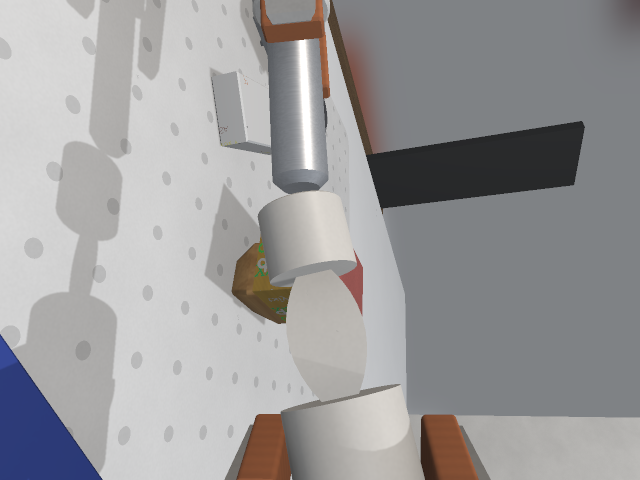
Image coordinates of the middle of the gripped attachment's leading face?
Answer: (299,208)
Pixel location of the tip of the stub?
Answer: (301,188)
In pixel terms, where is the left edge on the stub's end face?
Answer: (282,189)
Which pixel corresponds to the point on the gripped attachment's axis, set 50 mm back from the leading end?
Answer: (357,474)
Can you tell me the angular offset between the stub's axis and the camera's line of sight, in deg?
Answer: 70.2 degrees
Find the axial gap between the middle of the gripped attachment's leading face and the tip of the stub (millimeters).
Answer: 5.5 mm
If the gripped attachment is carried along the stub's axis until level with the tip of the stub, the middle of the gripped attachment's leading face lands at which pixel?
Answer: (298,183)
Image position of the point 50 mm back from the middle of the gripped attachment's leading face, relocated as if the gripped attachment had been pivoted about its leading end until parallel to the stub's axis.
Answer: (313,475)
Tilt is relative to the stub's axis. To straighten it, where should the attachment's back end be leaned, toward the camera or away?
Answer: It should be leaned away from the camera.
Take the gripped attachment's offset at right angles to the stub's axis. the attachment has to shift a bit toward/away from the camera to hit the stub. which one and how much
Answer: away, 3.4 mm
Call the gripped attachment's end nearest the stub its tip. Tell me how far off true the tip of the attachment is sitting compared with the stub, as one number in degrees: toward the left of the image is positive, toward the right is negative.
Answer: 8.7°
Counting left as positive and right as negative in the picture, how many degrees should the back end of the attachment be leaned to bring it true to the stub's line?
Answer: 8.7°
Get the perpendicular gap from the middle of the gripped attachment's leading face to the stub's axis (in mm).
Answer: 3.5 mm
